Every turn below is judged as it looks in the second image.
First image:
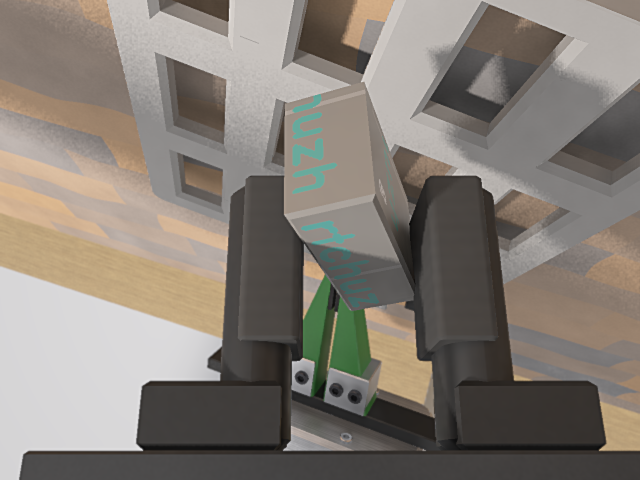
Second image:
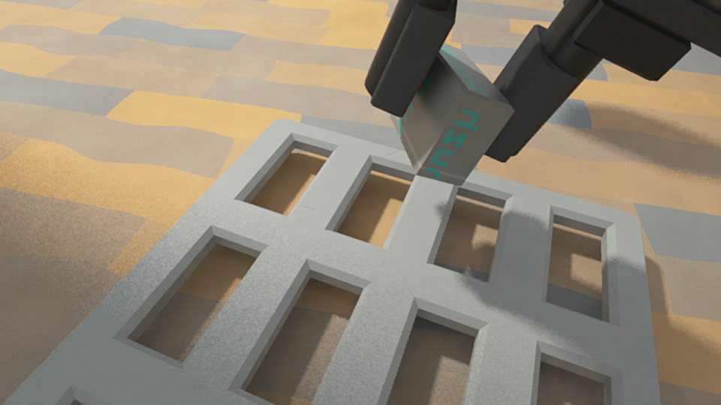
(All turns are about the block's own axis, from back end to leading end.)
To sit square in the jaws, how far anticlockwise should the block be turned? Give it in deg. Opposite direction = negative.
-19
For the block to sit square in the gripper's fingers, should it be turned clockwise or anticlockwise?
clockwise
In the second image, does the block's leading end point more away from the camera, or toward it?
away
